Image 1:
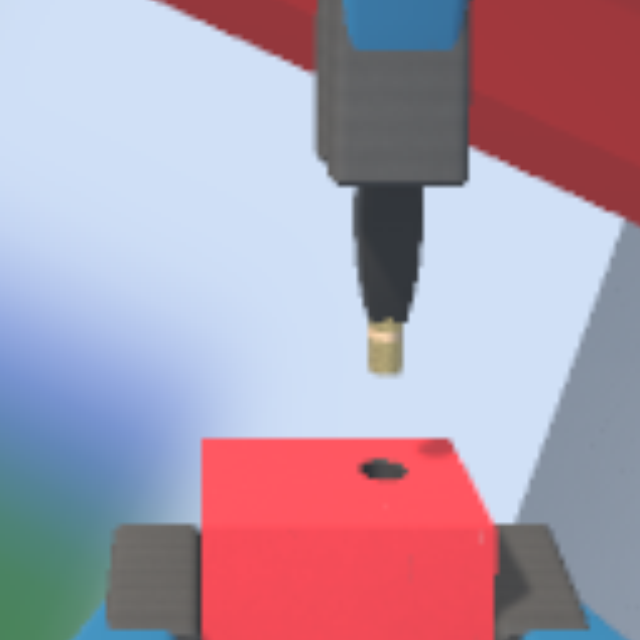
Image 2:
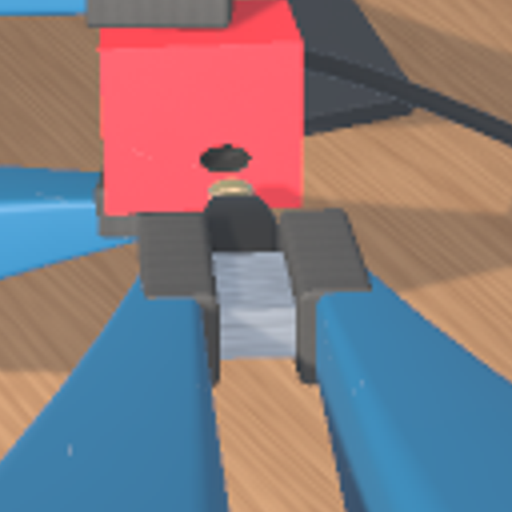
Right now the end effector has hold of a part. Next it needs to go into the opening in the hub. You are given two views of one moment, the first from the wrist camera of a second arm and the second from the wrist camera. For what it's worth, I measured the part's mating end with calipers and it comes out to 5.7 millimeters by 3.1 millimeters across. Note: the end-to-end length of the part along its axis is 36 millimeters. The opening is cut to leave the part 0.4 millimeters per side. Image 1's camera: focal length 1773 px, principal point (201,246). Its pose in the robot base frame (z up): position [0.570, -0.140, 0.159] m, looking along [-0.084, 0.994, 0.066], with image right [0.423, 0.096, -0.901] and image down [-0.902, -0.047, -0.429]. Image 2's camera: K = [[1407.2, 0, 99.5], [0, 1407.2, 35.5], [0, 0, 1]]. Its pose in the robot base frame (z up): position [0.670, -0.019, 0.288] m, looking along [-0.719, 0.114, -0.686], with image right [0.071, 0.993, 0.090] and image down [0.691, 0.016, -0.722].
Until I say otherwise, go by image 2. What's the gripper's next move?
It's lined up and straight, so push it straight in.
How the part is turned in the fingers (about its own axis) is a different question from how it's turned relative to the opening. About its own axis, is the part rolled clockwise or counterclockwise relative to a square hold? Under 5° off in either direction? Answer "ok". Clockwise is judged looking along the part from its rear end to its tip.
ok
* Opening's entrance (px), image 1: (383,469)
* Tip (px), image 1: (384,369)
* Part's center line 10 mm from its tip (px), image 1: (386,259)
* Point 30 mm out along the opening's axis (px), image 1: (388,138)
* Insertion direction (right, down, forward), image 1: [0.00, 0.99, 0.16]
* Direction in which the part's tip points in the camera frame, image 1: [0.00, 0.99, 0.16]
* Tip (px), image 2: (230,189)
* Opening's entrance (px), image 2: (225,159)
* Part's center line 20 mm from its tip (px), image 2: (244,263)
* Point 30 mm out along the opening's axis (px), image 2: (244,266)
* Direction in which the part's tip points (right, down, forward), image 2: [0.01, -0.33, 0.95]
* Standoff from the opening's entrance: 9 mm
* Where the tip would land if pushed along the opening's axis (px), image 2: (225,159)
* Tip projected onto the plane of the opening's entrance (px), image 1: (383,469)
